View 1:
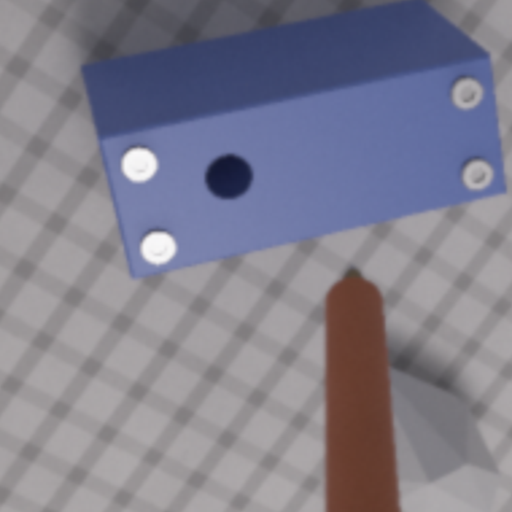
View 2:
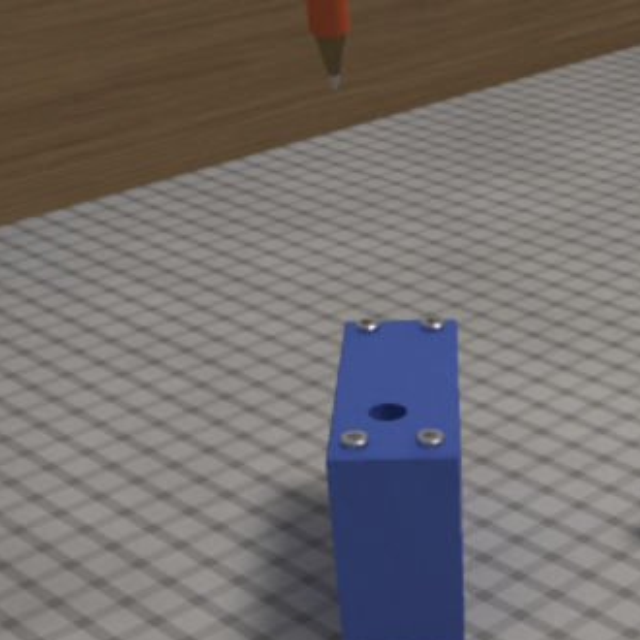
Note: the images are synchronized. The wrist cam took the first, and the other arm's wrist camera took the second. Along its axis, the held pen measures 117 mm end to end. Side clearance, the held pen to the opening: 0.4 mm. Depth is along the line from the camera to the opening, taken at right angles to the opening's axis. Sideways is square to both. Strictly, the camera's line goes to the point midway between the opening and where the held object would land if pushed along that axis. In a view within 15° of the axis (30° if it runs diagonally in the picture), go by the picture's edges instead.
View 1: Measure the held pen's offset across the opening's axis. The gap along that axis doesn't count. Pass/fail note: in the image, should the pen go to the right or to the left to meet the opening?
To the left
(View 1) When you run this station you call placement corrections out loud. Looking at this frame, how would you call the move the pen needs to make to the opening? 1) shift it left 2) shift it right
1
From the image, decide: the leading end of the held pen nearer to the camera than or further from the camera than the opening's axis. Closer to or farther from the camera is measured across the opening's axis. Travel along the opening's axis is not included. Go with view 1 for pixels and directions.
Nearer
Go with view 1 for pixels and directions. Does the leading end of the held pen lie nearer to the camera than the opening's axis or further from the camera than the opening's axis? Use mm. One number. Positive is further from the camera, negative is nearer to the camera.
-4
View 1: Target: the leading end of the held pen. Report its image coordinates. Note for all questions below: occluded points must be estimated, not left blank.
(352, 267)
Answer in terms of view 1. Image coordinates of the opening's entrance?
(229, 177)
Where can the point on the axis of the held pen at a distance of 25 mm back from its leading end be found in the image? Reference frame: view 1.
(356, 355)
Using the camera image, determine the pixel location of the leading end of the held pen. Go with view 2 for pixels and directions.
(335, 88)
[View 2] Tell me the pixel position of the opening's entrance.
(387, 412)
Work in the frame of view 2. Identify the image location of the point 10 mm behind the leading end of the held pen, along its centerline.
(329, 33)
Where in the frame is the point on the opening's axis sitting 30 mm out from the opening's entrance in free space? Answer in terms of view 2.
(378, 270)
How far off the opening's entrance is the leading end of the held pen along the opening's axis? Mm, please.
61 mm
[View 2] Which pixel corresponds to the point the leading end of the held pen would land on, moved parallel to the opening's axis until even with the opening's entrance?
(358, 394)
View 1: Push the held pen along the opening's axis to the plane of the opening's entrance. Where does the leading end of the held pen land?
(270, 131)
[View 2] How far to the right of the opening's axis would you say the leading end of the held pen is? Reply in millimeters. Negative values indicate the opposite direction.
-6
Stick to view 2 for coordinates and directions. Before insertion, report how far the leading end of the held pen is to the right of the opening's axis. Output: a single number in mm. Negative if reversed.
-6
